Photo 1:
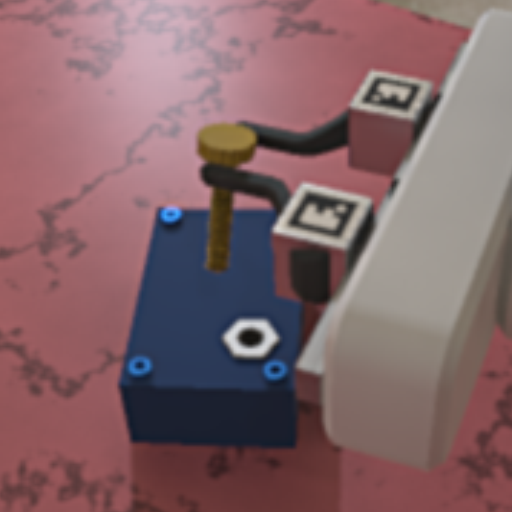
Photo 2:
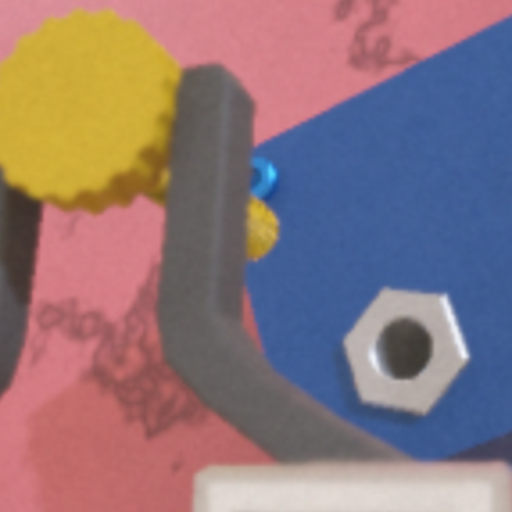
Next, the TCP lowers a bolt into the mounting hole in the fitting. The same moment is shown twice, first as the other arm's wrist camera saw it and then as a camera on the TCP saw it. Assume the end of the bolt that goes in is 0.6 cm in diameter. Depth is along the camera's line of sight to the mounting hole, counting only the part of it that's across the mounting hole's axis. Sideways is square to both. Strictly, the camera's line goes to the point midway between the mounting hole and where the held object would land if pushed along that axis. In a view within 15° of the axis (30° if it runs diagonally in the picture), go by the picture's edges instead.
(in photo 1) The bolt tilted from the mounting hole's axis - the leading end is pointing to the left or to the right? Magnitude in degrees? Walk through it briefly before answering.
Leading end at (217, 266)
30 mm back along its center line: (224, 167)
If it were straight, that would be at (208, 176)
The difference has a component of 17.0 px to the right
At about 4.1 px/mm, that's 17.0 / 4.1 = 4.1 mm
Its tail end leans asin(4.1 / 30) = 8° that way, so its leading end points to the left
Final answer: Left, 8°
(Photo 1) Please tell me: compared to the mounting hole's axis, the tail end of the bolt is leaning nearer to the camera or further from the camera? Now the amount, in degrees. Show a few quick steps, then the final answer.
If it were straight, the bolt would be seen about 47° from end-on
It's seen about 55° from end-on
Its tail end leans 55 - 47 = 8° further from the camera, so its leading end points nearer to the camera
Final answer: Further, 8°
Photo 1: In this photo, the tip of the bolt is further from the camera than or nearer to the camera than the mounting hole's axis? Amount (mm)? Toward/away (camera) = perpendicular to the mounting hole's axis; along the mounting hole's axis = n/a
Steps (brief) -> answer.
Photo 1: leading end at (217, 266), mounting hole at (250, 337)
Photo 2: leading end at (251, 232), mounting hole at (401, 348)
Let g be the gap along the axis, d the offset away from photo 1's camera, and s the offset to the right in photo 1
s ≈ -7.4 mm
In photo 1 it looks 19.0 mm out along the axis: 0.68 g + 0.73 d + 0.01 s = 19.0
In photo 2 it looks 18.5 mm out along the axis: 0.43 g - 0.49 d - 0.76 s = 18.5
Solving: g = 29.0 mm, d = -0.9 mm
Final answer: Nearer, 0.9 mm
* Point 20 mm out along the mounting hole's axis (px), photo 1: (247, 286)
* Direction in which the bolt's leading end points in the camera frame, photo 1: [-0.05, 0.86, 0.50]
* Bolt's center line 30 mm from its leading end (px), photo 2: (125, 139)
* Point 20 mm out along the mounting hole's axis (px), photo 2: (328, 308)
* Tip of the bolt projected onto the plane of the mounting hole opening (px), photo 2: (368, 301)
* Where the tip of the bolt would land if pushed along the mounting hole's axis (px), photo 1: (224, 342)
